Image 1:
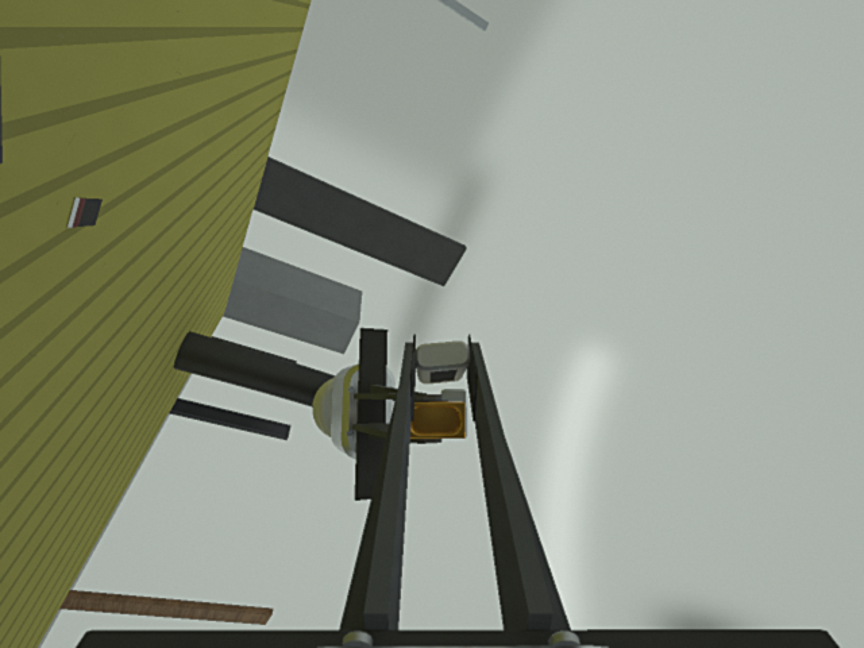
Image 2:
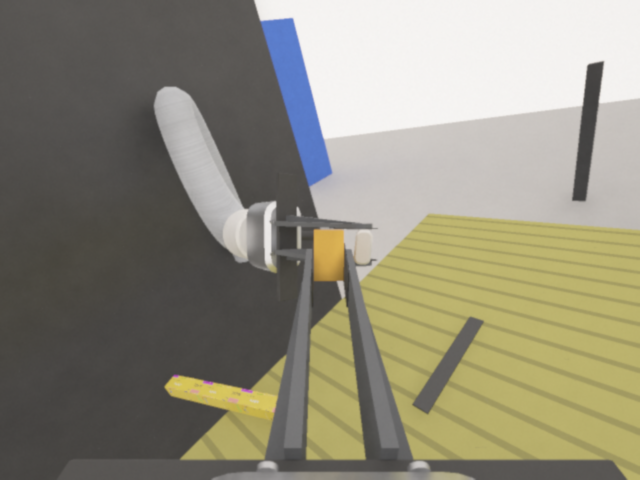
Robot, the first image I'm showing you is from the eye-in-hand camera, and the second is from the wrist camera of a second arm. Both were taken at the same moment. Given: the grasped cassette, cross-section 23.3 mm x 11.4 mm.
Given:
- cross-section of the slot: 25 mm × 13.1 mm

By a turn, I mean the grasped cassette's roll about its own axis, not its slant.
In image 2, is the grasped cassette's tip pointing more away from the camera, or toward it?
Toward
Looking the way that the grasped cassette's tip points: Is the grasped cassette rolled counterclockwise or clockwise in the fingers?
Counterclockwise
